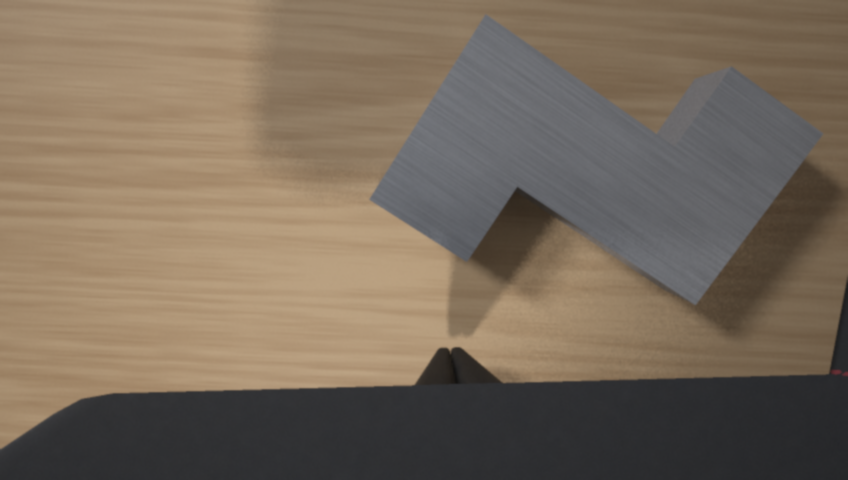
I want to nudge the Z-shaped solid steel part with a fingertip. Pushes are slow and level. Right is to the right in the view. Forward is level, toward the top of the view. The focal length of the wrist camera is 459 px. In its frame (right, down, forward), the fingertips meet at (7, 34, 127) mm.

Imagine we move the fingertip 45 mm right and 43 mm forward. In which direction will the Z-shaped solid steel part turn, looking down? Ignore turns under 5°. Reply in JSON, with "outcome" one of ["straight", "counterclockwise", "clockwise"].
{"outcome": "counterclockwise"}

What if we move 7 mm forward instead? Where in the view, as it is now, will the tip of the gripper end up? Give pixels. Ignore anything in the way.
(450, 341)
